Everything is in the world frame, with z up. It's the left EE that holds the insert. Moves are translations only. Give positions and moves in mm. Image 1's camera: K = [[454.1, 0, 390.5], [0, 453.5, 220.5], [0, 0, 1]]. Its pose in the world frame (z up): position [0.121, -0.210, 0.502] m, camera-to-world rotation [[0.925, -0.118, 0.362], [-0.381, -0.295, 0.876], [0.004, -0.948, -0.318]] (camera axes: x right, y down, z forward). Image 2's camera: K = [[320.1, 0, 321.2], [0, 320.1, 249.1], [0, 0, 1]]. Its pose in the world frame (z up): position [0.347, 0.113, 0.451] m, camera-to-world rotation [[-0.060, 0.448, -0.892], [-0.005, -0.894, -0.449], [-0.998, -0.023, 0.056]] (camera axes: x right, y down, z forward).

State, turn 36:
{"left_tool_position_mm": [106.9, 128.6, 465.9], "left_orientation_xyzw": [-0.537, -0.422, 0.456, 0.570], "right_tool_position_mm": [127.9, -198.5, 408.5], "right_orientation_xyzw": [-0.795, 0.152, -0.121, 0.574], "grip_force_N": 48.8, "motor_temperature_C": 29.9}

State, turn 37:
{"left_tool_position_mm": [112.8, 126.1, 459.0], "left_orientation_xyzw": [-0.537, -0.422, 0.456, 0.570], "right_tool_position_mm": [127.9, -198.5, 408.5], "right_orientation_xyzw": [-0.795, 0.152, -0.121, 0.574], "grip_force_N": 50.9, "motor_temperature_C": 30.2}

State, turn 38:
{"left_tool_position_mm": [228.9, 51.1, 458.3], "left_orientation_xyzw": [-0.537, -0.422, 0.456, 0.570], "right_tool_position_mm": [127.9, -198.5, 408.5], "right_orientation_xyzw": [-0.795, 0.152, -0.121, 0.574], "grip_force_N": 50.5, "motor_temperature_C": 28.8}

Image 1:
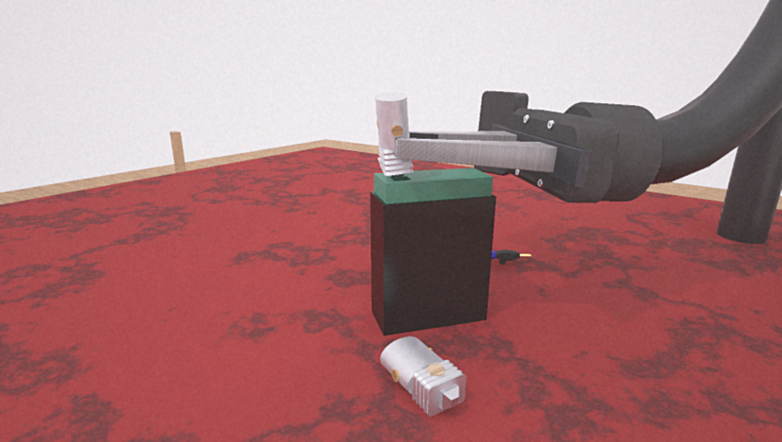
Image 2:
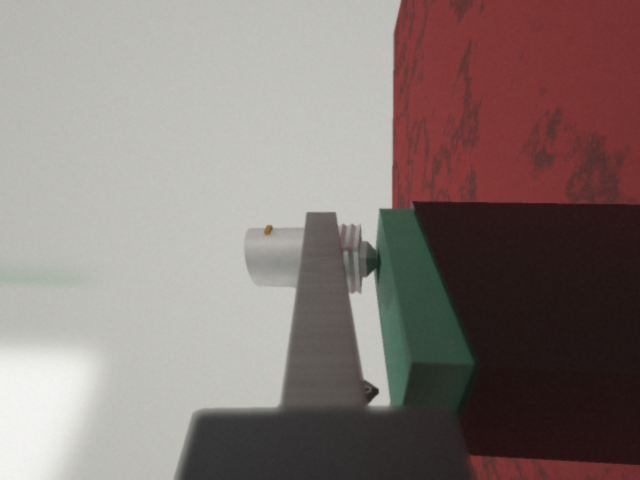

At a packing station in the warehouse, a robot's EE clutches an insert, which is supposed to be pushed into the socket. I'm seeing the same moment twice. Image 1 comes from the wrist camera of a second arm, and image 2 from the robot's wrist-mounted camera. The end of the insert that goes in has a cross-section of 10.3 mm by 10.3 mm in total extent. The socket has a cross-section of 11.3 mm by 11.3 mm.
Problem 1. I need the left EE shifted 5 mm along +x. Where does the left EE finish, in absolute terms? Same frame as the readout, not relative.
[233.9, 51.1, 458.3]
